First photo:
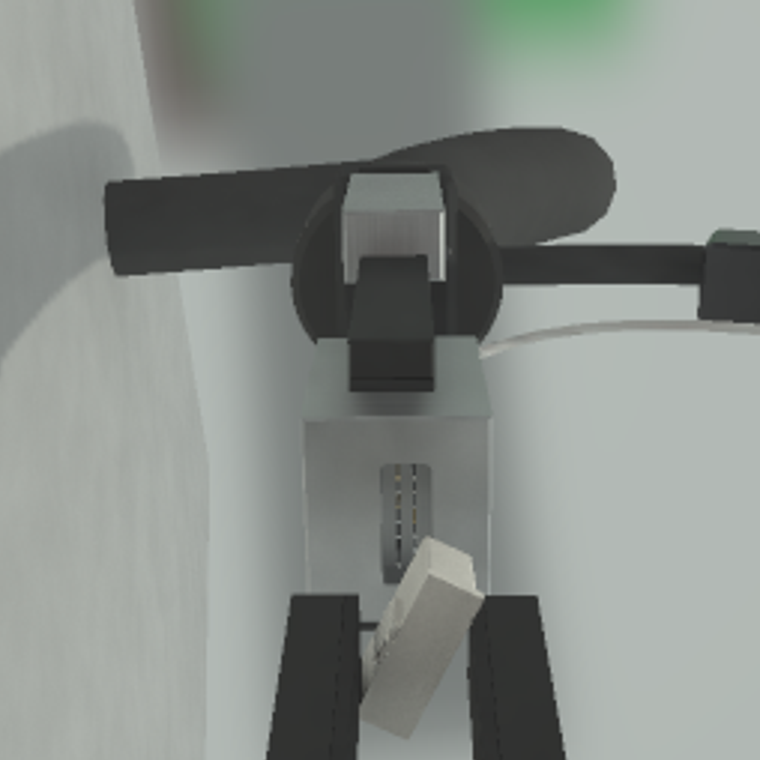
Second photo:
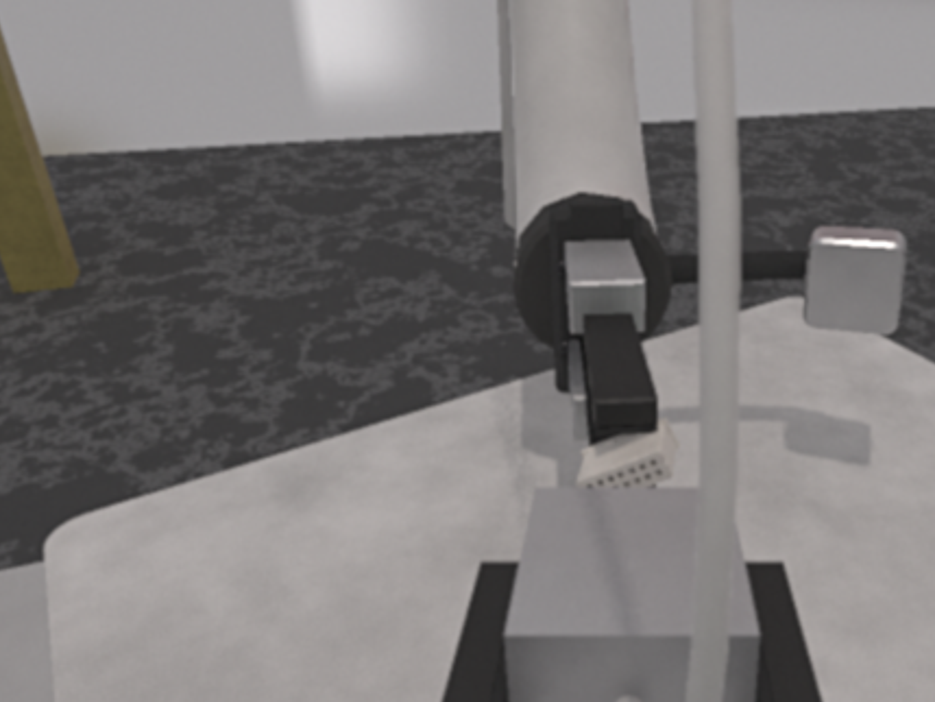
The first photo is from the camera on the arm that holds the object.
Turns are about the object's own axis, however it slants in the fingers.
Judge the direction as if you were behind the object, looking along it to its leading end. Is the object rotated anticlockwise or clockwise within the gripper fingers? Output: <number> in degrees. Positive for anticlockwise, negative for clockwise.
-26

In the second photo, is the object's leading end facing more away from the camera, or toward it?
Toward

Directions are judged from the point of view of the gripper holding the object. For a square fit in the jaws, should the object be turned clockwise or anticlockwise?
Anticlockwise

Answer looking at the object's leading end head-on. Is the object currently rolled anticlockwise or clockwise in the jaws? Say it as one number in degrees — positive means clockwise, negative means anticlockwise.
-26
